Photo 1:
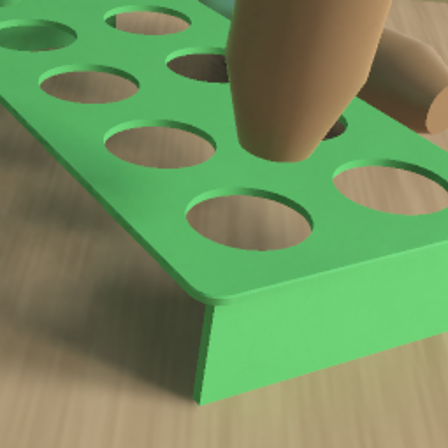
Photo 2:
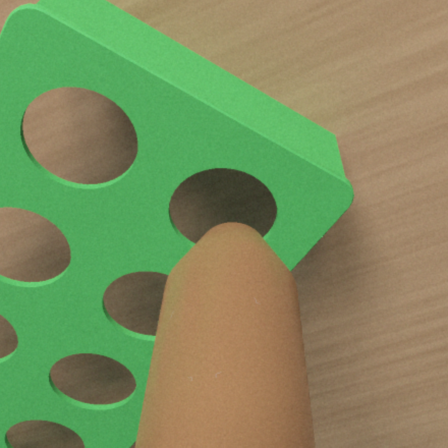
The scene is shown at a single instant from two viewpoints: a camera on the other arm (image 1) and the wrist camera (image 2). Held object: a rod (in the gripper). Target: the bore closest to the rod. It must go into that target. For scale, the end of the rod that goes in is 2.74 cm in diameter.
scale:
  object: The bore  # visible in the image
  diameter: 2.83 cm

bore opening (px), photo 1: (249, 217)
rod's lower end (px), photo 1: (274, 144)
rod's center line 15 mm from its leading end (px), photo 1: (294, 69)
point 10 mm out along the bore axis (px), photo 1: (256, 174)
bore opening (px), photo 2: (222, 213)
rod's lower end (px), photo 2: (232, 250)
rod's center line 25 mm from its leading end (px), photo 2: (229, 326)
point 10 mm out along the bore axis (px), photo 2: (221, 238)
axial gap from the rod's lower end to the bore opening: 18.9 mm
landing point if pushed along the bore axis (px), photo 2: (234, 201)
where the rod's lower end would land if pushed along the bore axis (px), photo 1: (259, 228)

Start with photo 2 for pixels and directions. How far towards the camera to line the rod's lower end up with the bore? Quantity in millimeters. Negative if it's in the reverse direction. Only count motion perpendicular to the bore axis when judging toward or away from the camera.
-4.0

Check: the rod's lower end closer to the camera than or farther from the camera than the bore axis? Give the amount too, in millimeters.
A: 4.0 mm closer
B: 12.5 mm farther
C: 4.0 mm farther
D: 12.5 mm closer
A

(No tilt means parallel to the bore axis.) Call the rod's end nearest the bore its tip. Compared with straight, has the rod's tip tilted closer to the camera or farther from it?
Farther from the camera.

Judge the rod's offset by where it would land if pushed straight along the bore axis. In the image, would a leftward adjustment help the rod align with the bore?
Yes

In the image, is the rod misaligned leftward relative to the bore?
No
